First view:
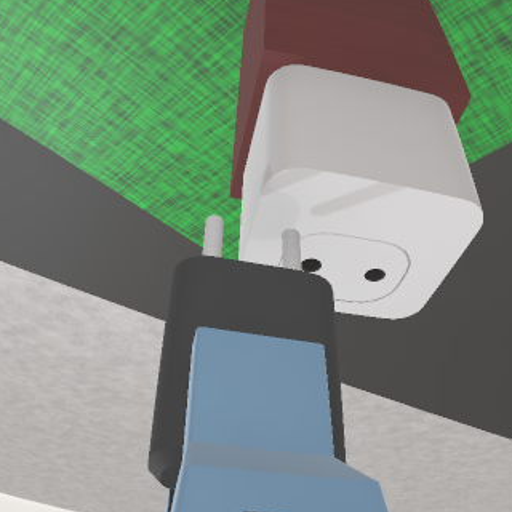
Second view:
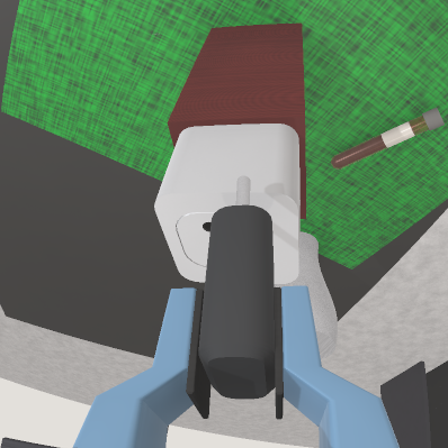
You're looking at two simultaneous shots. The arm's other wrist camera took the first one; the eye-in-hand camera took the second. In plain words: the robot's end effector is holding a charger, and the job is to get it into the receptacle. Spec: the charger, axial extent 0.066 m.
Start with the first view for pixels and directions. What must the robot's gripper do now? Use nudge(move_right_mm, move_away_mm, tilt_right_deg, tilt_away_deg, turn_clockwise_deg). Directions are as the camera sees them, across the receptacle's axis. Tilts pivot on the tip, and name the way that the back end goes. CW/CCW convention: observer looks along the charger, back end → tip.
nudge(23.3, 24.0, -1, 4, -2)
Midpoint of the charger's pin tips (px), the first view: (253, 226)
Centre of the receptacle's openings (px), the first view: (343, 270)
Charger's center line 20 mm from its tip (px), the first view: (251, 289)
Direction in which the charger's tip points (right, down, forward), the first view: [0.03, -0.78, 0.62]
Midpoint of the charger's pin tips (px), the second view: (245, 199)
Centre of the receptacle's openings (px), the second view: (213, 242)
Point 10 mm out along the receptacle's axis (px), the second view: (210, 261)
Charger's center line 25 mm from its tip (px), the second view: (244, 256)
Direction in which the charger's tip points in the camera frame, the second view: [0.03, -0.78, 0.62]
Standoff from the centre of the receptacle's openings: 4.3 mm
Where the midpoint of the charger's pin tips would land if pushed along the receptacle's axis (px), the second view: (247, 191)
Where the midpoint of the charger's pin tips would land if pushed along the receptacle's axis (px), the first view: (253, 213)
